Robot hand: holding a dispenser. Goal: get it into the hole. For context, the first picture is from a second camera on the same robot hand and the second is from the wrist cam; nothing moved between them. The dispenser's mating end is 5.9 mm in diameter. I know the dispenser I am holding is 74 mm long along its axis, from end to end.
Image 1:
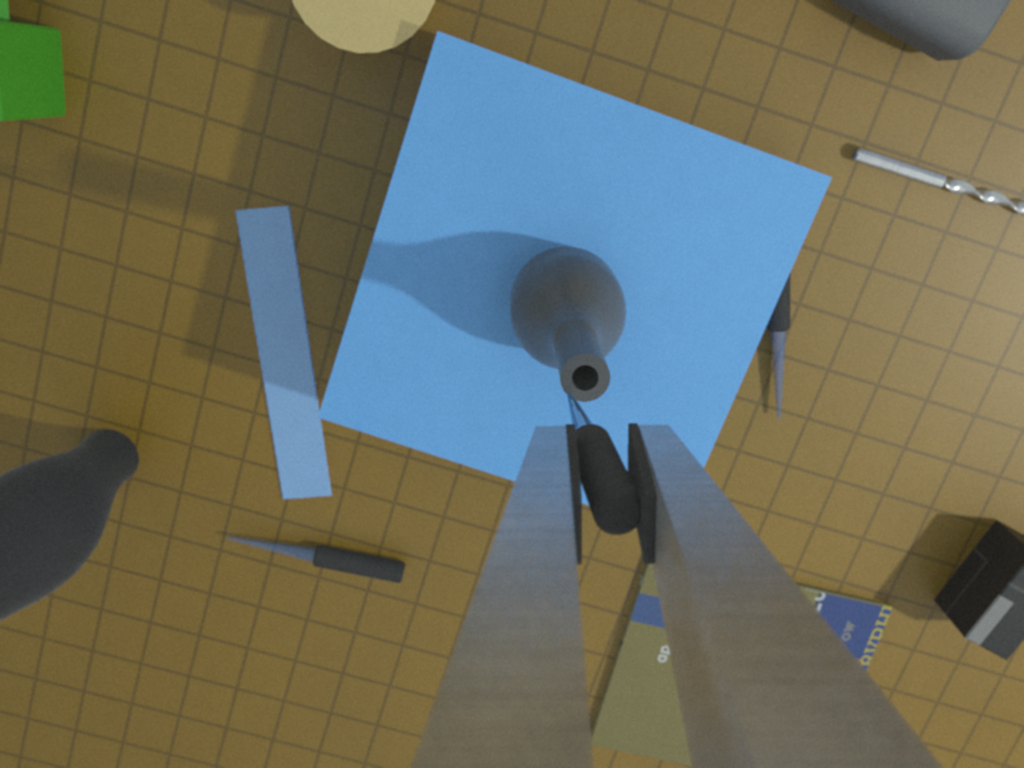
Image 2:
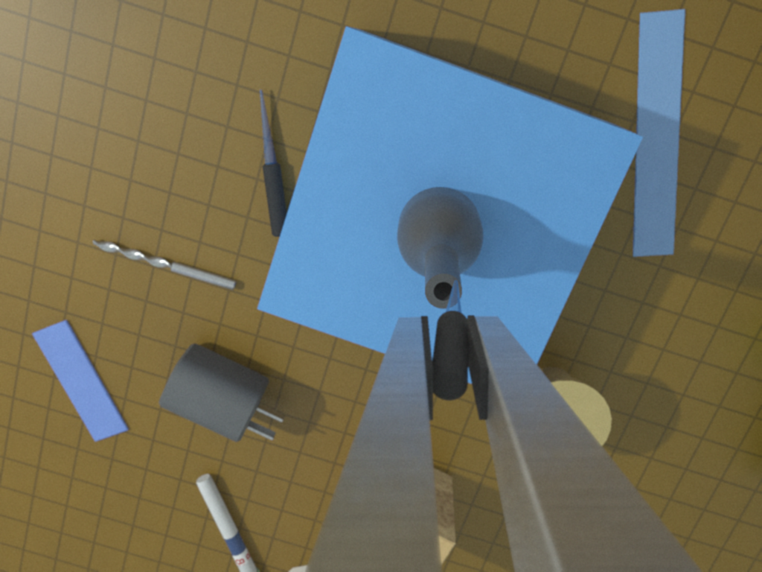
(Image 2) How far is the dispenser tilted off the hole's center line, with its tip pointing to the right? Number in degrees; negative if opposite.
4
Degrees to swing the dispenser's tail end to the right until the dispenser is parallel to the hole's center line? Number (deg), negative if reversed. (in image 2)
4
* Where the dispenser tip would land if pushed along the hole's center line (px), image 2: [455, 280]
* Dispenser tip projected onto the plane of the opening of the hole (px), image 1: [568, 392]
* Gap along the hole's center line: 1.1 mm
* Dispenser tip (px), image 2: [455, 281]
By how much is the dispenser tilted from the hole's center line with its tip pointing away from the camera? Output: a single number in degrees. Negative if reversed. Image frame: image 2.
-1
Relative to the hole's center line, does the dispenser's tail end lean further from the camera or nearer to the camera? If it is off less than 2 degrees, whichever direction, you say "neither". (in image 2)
neither
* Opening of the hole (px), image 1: [585, 377]
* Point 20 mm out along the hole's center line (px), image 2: [444, 312]
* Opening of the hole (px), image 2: [443, 291]
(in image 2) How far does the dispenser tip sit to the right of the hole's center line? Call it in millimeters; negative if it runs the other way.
4.4
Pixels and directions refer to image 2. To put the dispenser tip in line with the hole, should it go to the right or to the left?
Left
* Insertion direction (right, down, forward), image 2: [0.06, -0.32, 0.95]
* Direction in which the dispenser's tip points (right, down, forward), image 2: [0.12, -0.34, 0.93]
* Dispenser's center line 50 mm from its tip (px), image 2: [451, 344]
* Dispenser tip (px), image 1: [569, 394]
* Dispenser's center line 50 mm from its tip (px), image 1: [599, 465]
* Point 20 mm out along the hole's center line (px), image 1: [591, 403]
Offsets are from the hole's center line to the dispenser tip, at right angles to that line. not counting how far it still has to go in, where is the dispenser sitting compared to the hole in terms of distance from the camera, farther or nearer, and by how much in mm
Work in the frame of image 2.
nearer, 3.4 mm
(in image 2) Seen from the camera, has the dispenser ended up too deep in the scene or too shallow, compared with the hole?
Too shallow
